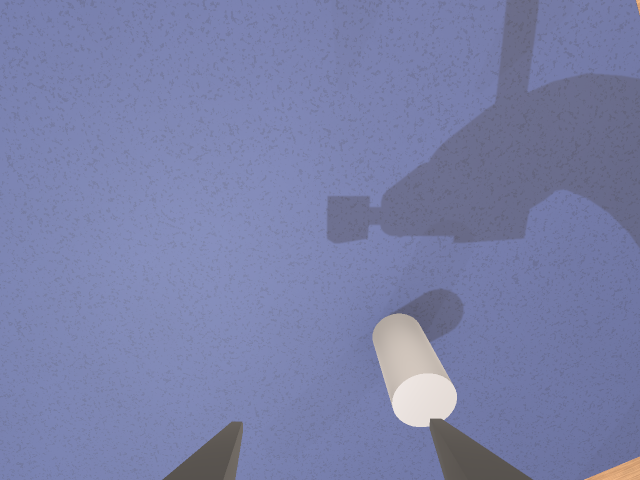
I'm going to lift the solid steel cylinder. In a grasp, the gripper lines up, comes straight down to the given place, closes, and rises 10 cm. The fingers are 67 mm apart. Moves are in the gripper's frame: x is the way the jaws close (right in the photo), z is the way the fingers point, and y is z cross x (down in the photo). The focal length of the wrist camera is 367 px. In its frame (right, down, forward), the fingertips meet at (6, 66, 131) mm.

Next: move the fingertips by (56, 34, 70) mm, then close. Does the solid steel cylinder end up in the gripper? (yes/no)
yes
